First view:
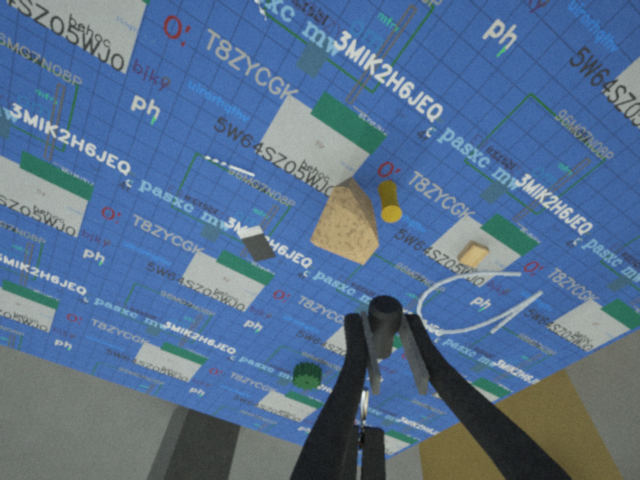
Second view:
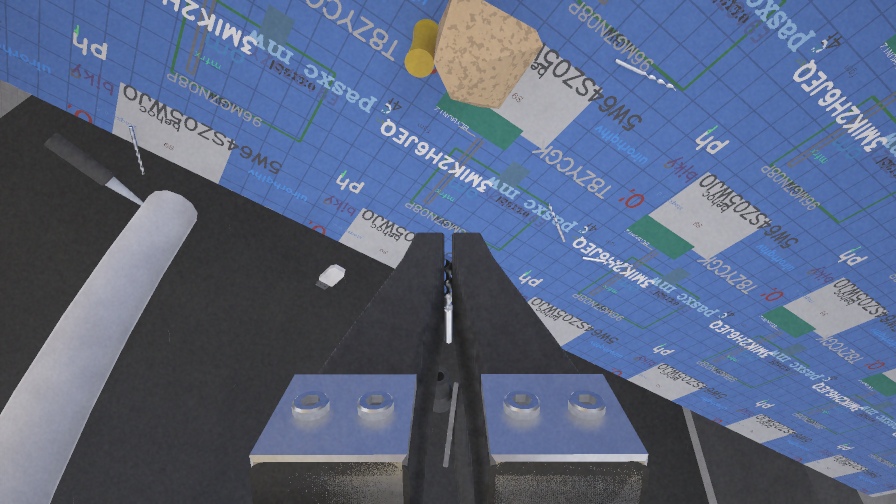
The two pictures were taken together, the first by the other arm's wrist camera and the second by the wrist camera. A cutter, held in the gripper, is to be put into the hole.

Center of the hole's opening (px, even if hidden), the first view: (380, 349)
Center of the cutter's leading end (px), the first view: (365, 389)
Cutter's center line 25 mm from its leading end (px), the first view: (362, 420)
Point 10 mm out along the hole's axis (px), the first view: (378, 365)
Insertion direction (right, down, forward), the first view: [0.00, -0.81, -0.58]
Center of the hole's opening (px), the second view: (438, 375)
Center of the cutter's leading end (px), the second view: (448, 340)
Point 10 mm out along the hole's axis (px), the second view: (438, 364)
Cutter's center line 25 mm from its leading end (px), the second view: (448, 304)
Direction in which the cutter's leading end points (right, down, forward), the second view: [0.00, 0.64, 0.77]
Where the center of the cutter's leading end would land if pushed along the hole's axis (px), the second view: (448, 375)
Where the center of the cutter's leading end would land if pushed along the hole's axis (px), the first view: (369, 348)
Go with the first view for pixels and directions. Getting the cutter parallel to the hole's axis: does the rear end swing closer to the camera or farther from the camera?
Farther
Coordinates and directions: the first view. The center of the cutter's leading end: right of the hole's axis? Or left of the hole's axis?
Left
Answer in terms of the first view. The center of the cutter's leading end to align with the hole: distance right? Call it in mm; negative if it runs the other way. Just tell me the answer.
+4.2
